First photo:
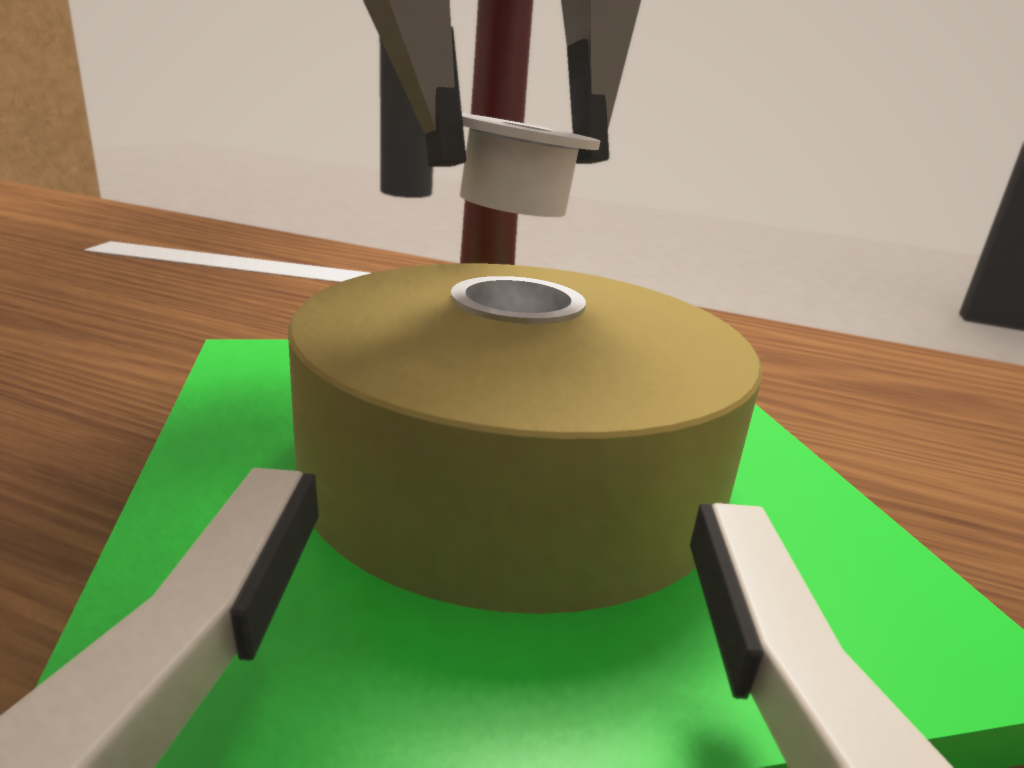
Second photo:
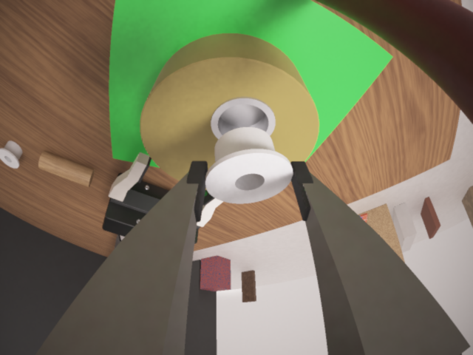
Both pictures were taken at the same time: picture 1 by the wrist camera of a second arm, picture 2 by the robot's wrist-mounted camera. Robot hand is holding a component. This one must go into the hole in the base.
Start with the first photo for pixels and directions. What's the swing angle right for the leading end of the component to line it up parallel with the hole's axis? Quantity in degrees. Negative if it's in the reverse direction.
+5
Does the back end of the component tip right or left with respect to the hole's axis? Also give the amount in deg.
5° right
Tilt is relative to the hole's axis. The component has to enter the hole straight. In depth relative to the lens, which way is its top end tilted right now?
Away from the lens
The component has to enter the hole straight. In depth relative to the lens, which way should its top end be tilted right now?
Toward the lens
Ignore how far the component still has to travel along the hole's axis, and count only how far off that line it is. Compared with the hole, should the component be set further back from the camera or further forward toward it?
Further forward
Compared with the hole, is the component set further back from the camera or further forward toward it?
Further back
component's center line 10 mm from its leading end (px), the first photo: [519, 163]
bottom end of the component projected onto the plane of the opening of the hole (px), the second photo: [241, 118]
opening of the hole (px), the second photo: [243, 125]
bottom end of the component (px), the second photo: [243, 148]
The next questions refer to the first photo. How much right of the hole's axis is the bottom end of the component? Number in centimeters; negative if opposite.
-0.35
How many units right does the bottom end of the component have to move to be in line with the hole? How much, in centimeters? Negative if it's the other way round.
+0.35
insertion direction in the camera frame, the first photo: [-0.08, 0.91, 0.41]
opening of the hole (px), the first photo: [518, 295]
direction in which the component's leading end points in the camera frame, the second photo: [-0.11, -0.82, 0.57]
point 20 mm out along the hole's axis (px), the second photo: [245, 151]
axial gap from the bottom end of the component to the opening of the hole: 2.27 cm
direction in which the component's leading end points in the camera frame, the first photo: [-0.17, 0.91, 0.39]
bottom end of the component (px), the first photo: [512, 204]
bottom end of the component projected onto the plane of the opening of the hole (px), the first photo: [505, 290]
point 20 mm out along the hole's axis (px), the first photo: [525, 218]
